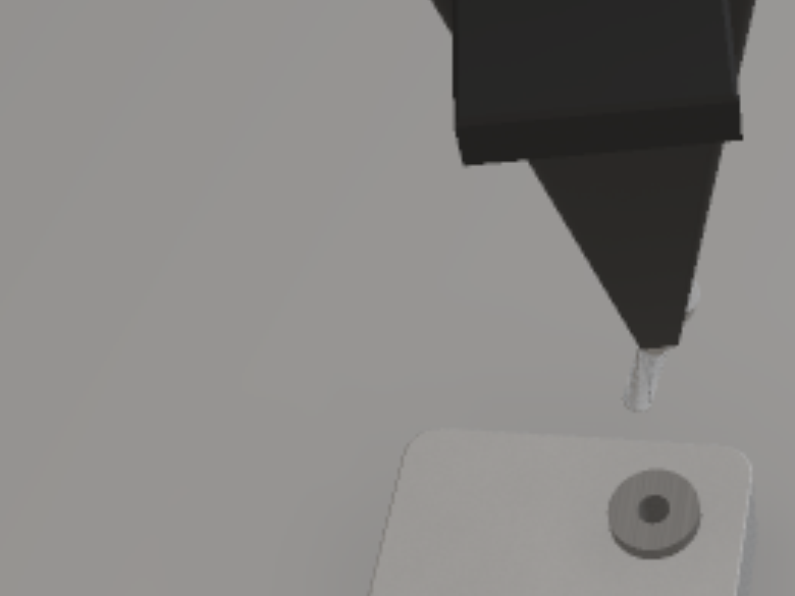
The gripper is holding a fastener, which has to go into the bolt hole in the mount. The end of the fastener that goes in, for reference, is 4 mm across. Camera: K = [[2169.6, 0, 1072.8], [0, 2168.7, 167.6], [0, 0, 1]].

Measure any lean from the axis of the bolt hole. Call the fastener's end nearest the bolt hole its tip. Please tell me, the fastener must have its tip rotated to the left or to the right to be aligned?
To the right.

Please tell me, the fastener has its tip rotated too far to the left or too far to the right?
Too far to the left.

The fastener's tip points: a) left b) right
a
